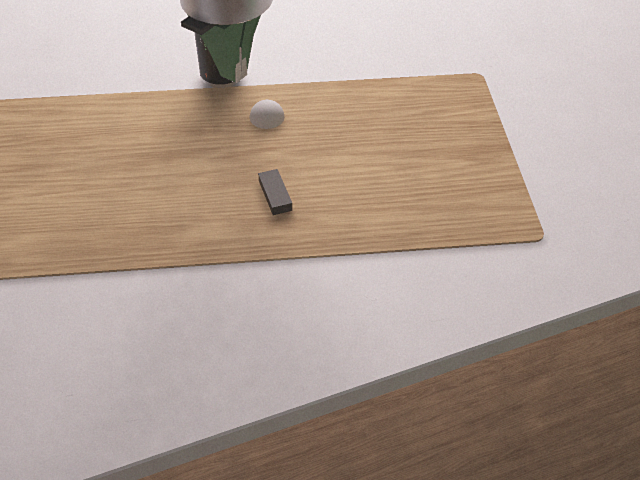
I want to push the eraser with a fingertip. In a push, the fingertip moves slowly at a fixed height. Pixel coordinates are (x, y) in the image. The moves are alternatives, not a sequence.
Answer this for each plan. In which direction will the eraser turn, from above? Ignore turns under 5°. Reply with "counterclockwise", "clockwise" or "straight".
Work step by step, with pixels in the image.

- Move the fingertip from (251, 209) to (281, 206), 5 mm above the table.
Center of mass: (275, 191)
Looking along the push, its line passes 20 mm right of the center of mass.
Pushing on the right turns it counterclockwise.
Answer: counterclockwise

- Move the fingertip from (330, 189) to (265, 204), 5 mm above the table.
Center of mass: (275, 191)
Looking along the push, its line passes 14 mm left of the center of mass.
Pushing on the left turns it clockwise.
Answer: clockwise

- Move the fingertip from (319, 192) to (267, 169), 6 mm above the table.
Center of mass: (275, 191)
Looking along the push, its line passes 23 mm right of the center of mass.
Pushing on the right turns it counterclockwise.
Answer: counterclockwise
